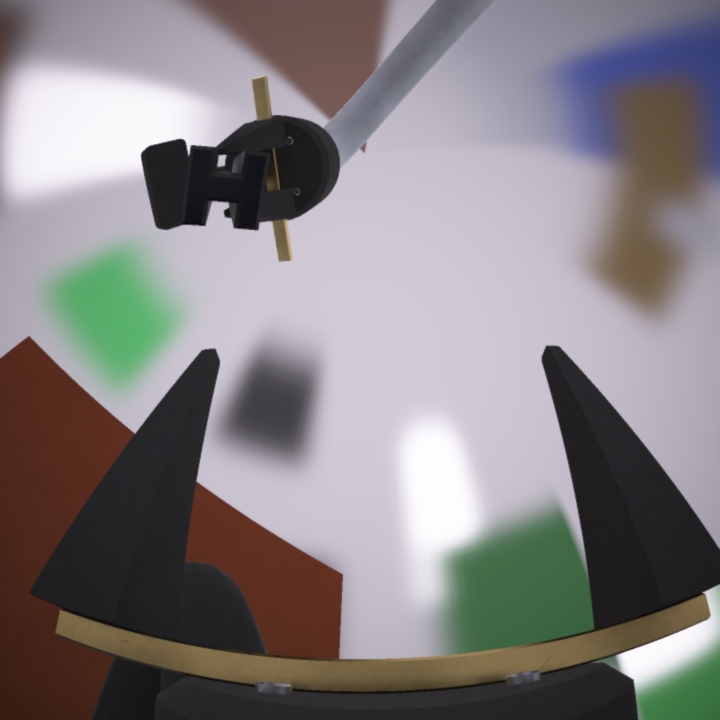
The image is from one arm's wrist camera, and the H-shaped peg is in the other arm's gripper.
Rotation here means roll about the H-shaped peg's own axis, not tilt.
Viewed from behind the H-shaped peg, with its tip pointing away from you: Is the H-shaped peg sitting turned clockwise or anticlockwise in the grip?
anticlockwise
